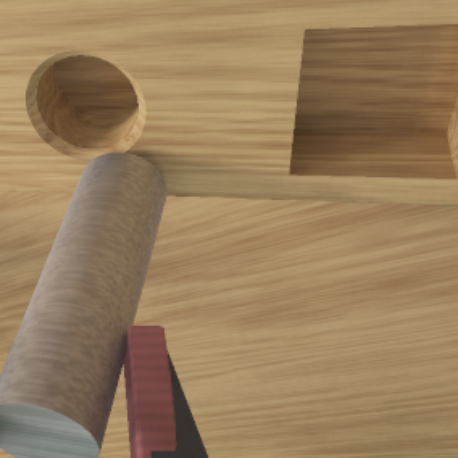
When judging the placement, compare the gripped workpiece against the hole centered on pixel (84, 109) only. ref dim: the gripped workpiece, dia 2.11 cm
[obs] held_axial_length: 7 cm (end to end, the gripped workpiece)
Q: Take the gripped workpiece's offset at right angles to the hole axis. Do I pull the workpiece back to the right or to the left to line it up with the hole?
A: left
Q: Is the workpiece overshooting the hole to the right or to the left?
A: right
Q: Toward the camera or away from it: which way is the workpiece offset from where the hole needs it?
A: Away
